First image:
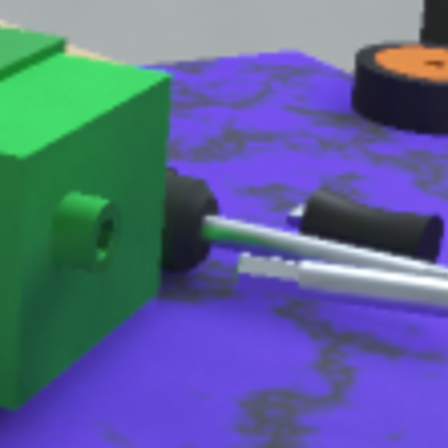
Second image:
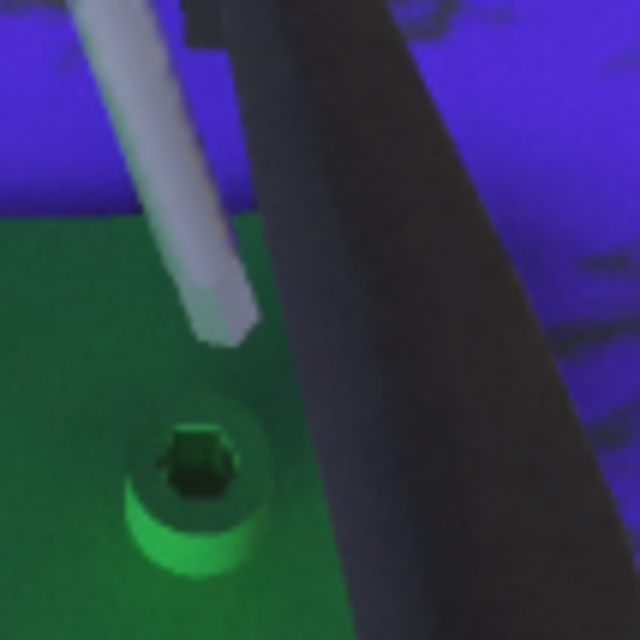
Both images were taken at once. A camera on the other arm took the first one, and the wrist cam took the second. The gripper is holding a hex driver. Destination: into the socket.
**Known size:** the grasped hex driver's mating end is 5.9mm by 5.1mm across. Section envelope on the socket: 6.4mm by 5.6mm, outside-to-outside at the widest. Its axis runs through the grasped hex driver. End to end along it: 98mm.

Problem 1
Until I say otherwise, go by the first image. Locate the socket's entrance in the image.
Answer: [105, 238]
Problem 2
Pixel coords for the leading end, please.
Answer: [237, 270]
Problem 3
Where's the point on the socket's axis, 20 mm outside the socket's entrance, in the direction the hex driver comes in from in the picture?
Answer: [218, 263]
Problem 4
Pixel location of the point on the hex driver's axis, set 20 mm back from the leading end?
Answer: [363, 287]
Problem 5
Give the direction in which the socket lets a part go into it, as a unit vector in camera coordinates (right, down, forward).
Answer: [-0.92, -0.22, 0.32]
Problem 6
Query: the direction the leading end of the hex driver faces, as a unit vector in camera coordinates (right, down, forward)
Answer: [-0.98, -0.14, 0.14]
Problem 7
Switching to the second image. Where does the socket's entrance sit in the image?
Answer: [199, 462]
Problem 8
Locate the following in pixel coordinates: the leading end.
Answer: [224, 314]
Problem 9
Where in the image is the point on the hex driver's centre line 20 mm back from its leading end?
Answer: [176, 179]
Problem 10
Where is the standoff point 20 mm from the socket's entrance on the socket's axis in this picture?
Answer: [204, 339]
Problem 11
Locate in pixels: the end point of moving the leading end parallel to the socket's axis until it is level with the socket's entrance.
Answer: [216, 461]
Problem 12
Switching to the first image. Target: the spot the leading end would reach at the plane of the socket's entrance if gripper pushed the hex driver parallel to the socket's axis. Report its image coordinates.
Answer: [101, 240]
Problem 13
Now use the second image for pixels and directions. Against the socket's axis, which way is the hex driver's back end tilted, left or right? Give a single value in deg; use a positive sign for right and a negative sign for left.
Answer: -12
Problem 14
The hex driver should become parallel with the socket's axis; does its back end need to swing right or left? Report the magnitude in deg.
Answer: right, 12°
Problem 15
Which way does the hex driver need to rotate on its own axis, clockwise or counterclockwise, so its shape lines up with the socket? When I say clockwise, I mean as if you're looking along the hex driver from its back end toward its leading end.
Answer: counterclockwise
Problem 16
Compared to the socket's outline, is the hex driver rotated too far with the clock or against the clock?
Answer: with
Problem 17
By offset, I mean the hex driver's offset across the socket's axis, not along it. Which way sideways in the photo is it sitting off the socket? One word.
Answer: right
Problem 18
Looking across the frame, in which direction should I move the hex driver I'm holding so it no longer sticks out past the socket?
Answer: To the left.
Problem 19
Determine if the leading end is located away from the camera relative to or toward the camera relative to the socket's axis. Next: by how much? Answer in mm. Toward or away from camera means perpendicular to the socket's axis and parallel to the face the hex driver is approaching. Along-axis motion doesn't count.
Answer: away, 0.1 mm
